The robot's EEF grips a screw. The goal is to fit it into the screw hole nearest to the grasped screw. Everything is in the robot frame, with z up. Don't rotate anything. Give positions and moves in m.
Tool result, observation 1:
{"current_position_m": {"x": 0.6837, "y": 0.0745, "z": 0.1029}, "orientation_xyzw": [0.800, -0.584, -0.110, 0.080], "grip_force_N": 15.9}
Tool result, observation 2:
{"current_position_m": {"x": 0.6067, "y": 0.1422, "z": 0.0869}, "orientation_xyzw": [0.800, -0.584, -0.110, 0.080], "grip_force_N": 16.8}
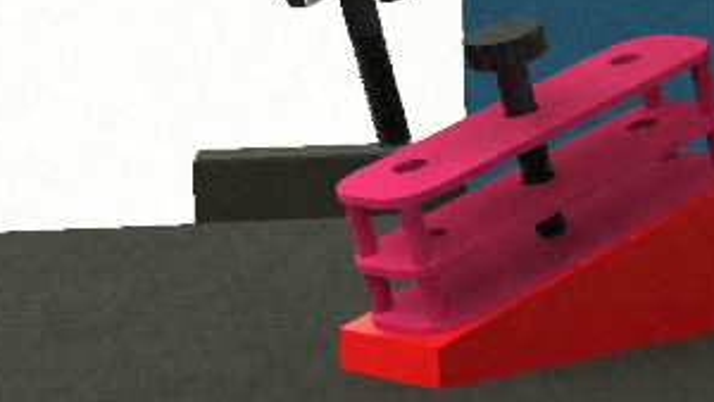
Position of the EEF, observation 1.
{"x": 0.6837, "y": 0.0745, "z": 0.1029}
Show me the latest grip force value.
16.8 N
